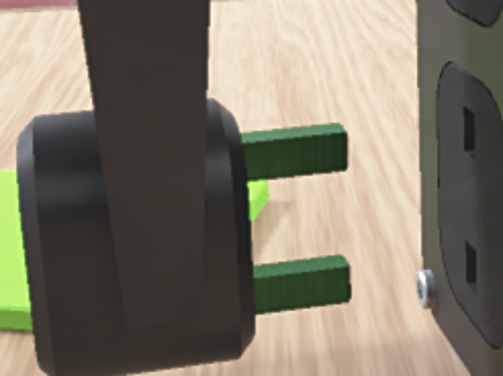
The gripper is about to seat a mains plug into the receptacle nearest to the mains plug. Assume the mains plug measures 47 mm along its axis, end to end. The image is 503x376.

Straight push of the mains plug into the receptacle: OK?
Not yet. Turn the mains plug 4.7° counterclockwise, as seen from its rear end. Then slide it straight in.
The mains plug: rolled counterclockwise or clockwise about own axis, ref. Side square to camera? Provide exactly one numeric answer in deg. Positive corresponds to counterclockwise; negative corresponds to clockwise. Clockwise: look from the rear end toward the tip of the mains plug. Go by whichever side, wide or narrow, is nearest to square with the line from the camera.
-26.9
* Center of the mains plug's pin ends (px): [347, 213]
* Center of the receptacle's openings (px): [470, 200]
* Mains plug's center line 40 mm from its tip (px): [81, 245]
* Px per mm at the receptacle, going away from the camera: 2.0
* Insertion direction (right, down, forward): [0.99, -0.08, 0.14]
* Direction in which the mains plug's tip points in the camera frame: [0.98, -0.09, 0.16]
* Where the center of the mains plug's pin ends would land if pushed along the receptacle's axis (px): [470, 199]
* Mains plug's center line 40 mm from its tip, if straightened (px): [81, 242]
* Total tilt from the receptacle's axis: 1.2°
